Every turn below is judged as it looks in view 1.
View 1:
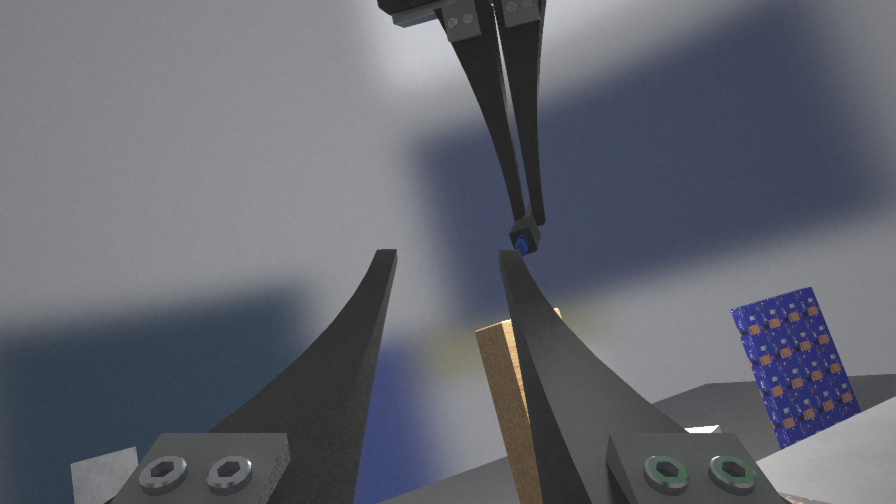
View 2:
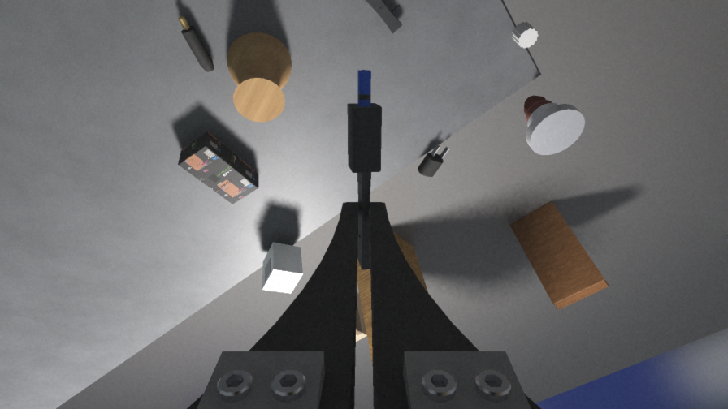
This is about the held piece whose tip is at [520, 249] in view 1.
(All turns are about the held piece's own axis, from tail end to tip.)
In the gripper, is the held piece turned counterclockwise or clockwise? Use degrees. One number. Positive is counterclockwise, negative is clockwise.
+10
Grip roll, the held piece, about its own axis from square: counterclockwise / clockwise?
counterclockwise
